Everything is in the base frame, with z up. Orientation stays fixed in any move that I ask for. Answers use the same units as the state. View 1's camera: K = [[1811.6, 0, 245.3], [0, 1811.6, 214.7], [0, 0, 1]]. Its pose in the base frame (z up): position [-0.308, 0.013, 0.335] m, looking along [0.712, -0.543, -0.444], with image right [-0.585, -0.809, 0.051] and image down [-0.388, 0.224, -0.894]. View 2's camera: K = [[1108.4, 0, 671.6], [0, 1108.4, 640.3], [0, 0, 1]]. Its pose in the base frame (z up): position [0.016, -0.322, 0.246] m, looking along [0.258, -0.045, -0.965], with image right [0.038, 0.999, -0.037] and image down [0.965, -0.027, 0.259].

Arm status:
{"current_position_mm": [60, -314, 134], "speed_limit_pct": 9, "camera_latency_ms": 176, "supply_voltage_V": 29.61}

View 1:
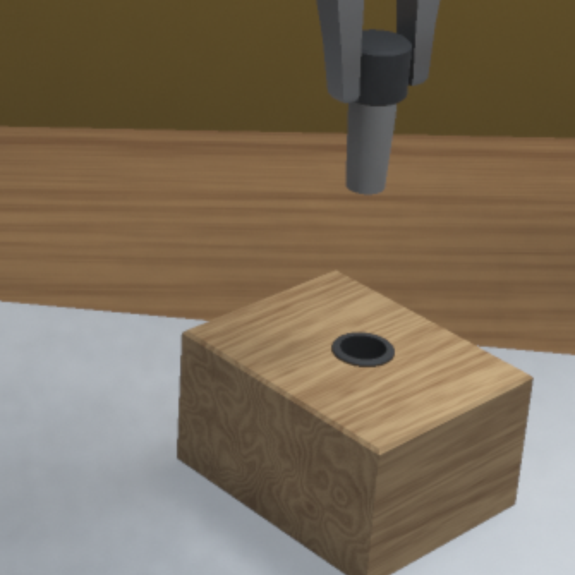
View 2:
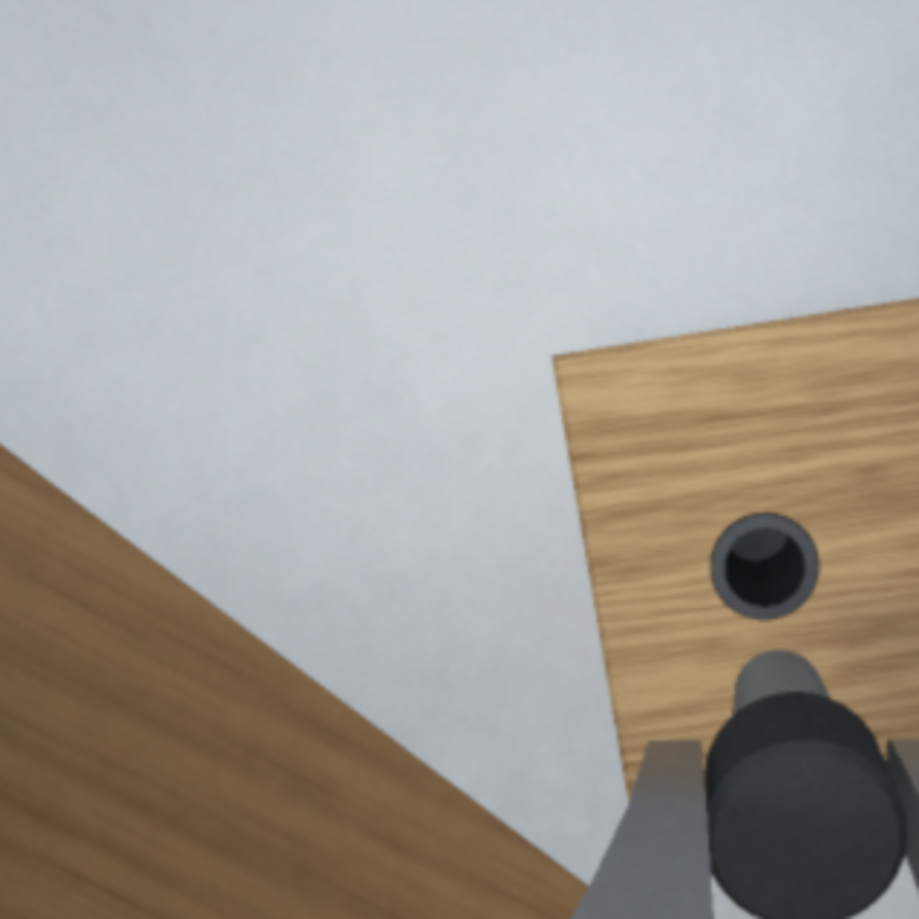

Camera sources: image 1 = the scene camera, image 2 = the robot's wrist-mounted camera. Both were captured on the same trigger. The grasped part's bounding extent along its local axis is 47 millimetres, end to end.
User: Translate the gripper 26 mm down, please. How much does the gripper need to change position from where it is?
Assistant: [0, 0, -26]

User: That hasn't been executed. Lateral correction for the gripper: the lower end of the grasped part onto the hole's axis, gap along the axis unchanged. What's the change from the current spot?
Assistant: [-7, 1, 0]
